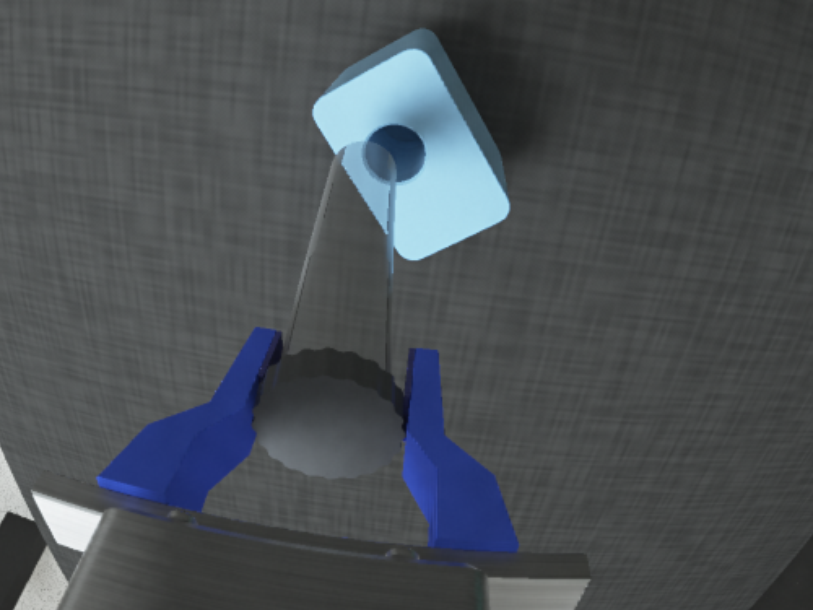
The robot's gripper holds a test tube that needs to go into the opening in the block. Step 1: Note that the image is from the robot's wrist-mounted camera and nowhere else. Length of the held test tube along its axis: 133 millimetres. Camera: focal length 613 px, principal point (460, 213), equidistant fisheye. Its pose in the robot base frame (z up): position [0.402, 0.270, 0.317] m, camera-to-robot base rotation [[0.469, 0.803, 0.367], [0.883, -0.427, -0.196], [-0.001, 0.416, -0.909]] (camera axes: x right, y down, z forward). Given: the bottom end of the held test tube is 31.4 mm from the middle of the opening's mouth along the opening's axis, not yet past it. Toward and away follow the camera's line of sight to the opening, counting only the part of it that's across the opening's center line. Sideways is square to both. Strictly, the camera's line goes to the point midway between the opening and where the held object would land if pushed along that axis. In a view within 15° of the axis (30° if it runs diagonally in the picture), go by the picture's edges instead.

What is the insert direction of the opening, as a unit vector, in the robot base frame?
[0.00, 0.00, -1.00]
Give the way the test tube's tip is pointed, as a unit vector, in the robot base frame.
[-0.08, -0.05, -1.00]
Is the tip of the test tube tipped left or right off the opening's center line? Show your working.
Tip at (363, 170)
50 mm back along its center line: (354, 233)
If it were straight, that would be at (341, 227)
The difference has a component of 14.3 px right
At about 3.18 px/mm, that's 14.3 / 3.18 = 4.5 mm
Its back end leans asin(4.5 / 50) = 5° that way, so its tip points left
Final answer: Left
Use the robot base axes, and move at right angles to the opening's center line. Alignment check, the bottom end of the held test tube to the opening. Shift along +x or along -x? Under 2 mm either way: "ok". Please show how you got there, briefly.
Move right ≈ 9.8 mm, along [0.76, 0.65, 0.00]
Move to the far side ≈ 1.0 mm, along [0.65, -0.76, 0.00]
x: 9.8 × 0.76 + 1.0 × 0.65 = 8.1 mm
Final answer: +x
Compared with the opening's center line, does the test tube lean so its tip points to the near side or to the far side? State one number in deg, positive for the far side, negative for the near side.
-1
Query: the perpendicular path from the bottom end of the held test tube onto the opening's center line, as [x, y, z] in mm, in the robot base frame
[8.1, 5.7, 0.0]
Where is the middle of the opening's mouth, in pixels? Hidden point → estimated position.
(394, 154)
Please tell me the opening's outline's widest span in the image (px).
61
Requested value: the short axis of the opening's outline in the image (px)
57
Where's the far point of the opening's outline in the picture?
(385, 181)
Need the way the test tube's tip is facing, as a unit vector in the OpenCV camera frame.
[-0.08, -0.46, 0.89]
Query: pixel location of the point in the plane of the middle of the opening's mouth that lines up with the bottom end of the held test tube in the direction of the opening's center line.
(374, 145)
